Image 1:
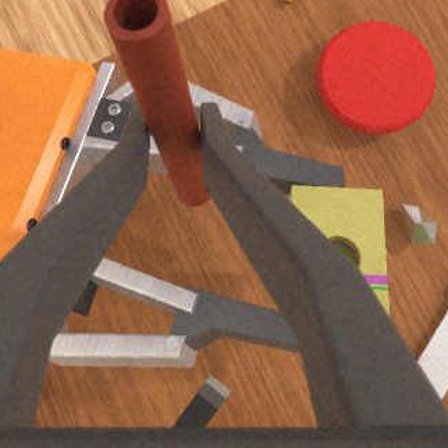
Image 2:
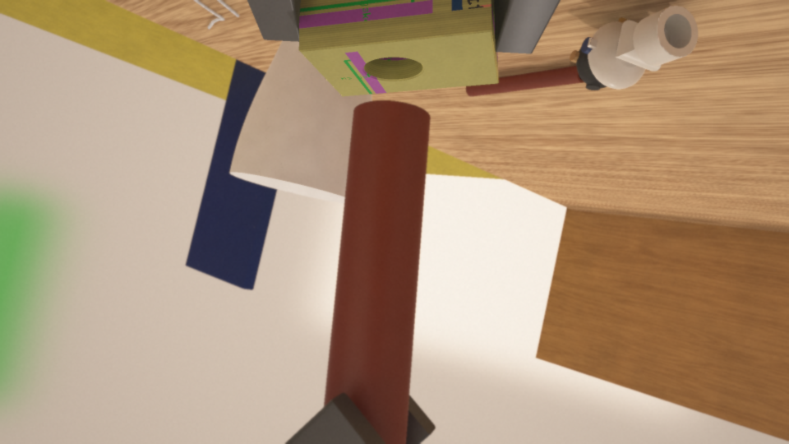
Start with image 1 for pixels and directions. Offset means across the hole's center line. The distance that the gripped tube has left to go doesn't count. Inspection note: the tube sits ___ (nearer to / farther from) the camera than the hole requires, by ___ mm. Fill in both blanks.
Farther from, 3.1 mm

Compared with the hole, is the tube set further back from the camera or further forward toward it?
Further back

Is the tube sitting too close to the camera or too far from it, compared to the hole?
Too far

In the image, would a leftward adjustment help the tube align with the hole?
No

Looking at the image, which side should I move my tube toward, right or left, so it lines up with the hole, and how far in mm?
Right, 48.4 mm

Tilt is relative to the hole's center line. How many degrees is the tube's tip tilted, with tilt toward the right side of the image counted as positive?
3°

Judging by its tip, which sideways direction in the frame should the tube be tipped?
Left

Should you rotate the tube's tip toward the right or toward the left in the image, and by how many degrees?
Toward the left, 3°

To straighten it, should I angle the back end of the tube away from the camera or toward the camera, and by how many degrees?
Away from the camera, 5 degrees

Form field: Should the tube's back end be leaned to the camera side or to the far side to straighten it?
The back end should be leaned 5° to the far side.
